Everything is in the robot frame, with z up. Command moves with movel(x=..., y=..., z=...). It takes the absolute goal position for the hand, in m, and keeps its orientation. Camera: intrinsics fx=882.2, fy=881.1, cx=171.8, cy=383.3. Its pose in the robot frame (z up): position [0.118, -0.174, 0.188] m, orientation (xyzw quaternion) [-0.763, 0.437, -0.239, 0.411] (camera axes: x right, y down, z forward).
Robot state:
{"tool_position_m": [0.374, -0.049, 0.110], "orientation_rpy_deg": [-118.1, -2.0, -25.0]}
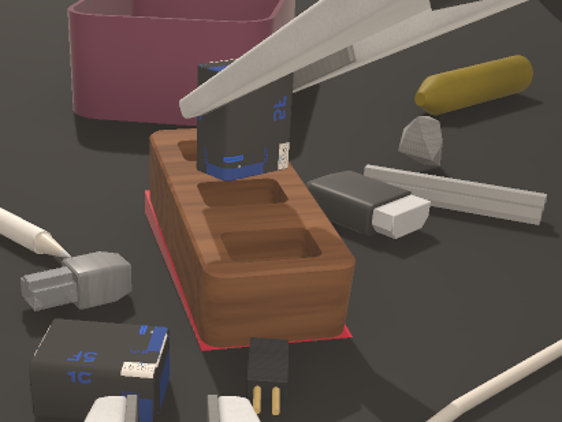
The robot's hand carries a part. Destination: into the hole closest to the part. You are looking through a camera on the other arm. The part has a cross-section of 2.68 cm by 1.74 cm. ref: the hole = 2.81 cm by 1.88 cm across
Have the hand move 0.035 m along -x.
movel(x=0.339, y=-0.049, z=0.110)

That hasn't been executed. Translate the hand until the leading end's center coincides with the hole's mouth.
movel(x=0.376, y=-0.048, z=0.101)
